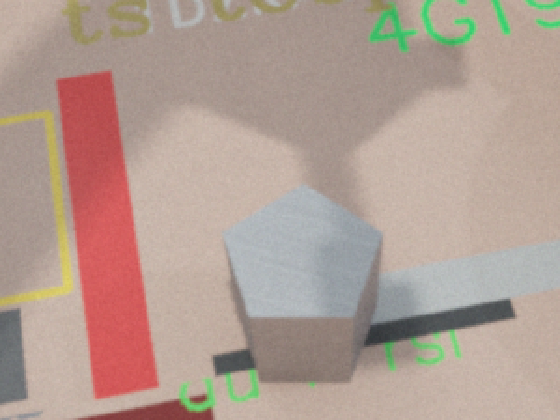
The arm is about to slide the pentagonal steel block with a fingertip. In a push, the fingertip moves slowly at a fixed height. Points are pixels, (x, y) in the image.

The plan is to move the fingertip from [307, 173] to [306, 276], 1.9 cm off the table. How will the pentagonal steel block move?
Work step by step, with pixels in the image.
In the image, it goes mostly down.
The center of mass is at [304, 293]. Projected to the push's height, it's at [304, 299].
The push's line passes through the center of mass.
Pushing down, through the center of mass, slides it with almost no turn.
Answer: It slides along with almost no turn.
